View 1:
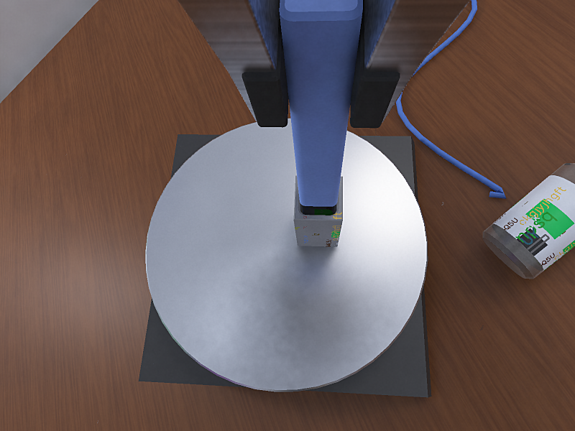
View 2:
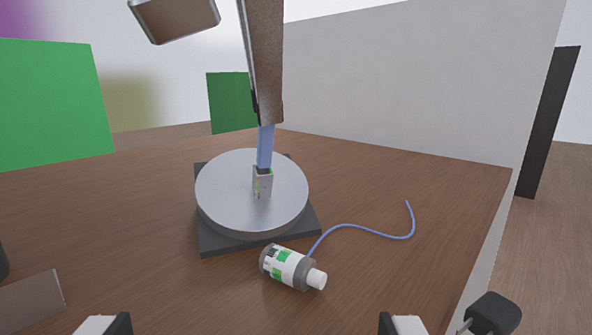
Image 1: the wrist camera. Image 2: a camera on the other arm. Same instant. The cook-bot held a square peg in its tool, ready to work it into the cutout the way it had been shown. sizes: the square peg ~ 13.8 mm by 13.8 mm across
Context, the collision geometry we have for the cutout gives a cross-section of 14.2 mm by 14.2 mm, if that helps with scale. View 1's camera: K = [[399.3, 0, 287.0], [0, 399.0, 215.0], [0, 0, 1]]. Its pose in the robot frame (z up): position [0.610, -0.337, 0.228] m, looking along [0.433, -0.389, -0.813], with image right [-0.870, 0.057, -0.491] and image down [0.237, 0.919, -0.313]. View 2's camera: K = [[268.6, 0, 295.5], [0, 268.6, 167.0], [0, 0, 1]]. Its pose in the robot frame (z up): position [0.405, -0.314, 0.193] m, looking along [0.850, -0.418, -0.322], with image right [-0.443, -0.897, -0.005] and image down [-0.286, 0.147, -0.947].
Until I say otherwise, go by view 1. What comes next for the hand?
It's lined up and straight, so guide it straight in.
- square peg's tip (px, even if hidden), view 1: (318, 189)
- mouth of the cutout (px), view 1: (318, 197)
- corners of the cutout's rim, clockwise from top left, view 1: (300, 180), (337, 180), (336, 214), (299, 214)
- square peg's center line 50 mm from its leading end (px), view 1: (319, 111)
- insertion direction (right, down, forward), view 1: [0.06, 0.34, 0.94]
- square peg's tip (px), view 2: (263, 164)
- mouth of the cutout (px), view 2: (263, 169)
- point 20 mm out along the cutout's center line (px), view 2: (264, 155)
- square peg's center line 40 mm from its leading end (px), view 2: (265, 133)
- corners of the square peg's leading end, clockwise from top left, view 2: (256, 161), (267, 160), (270, 167), (259, 168)
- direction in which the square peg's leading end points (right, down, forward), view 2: [-0.14, 0.72, 0.67]
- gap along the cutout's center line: 7 mm
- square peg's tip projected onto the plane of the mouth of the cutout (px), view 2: (263, 169)
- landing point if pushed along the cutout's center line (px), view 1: (318, 197)
